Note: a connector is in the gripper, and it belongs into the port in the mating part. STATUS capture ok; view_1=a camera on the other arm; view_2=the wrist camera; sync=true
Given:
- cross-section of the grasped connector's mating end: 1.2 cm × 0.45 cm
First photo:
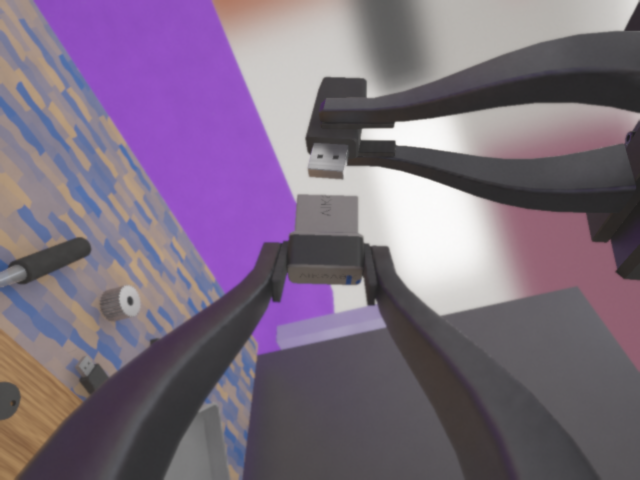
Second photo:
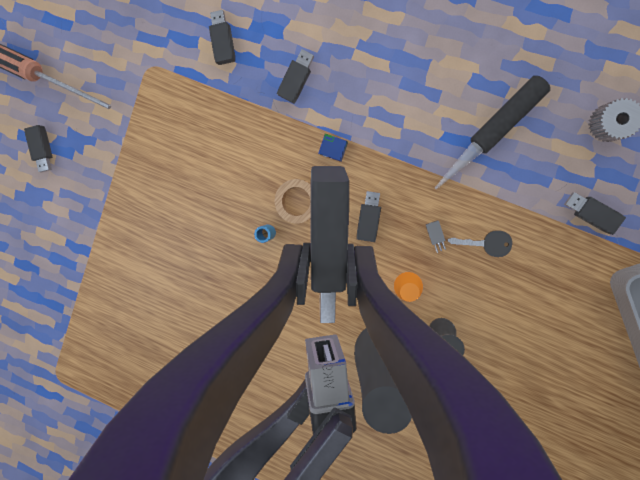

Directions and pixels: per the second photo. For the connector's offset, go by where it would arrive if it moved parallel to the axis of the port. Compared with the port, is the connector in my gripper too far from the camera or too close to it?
It's too far from the camera.
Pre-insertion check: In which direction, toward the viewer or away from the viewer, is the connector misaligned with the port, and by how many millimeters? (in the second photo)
Away from the viewer, 1.2 mm
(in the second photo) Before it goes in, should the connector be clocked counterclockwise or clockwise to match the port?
counterclockwise
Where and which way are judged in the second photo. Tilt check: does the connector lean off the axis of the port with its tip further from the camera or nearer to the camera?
Further
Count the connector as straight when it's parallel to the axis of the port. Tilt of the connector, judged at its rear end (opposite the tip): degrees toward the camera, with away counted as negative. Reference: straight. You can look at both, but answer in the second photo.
7.4°
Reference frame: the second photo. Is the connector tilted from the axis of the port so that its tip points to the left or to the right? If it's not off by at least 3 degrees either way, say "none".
Left
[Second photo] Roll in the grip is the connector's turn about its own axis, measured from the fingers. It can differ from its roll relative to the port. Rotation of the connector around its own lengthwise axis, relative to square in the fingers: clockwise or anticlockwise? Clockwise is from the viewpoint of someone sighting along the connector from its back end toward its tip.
Anticlockwise
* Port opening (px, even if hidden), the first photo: (327, 204)
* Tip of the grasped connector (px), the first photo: (325, 174)
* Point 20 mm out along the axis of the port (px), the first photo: (329, 153)
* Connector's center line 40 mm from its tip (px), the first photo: (343, 94)
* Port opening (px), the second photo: (324, 350)
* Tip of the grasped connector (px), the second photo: (326, 312)
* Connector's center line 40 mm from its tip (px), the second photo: (329, 187)
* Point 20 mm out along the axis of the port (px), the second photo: (318, 292)
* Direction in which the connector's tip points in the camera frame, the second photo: [-0.01, 0.92, 0.40]
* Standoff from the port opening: 12.7 mm
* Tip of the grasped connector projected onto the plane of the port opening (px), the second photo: (330, 348)
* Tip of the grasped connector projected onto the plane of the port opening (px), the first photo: (324, 207)
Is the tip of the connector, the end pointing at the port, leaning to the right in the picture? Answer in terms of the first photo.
No
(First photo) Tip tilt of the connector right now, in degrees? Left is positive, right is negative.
+7.9°
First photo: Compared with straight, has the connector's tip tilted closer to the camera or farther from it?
Closer to the camera.
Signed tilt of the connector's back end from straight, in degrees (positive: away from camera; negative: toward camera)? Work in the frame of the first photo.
+4.9°
